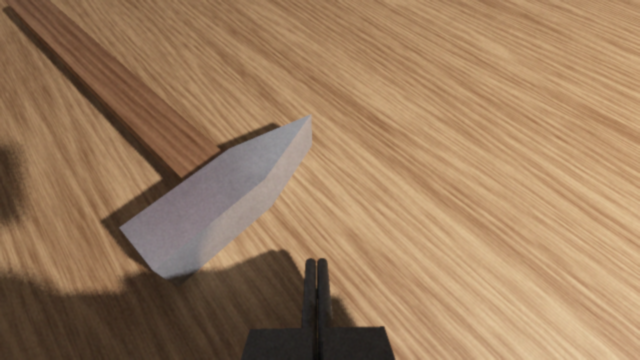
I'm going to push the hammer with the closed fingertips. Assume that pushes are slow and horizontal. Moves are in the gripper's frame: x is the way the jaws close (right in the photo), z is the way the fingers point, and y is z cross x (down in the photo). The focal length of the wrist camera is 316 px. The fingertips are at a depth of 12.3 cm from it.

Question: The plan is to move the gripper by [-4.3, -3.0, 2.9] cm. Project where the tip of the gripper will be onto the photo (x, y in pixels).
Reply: [220, 194]

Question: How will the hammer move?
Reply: It slides along with almost no turn.
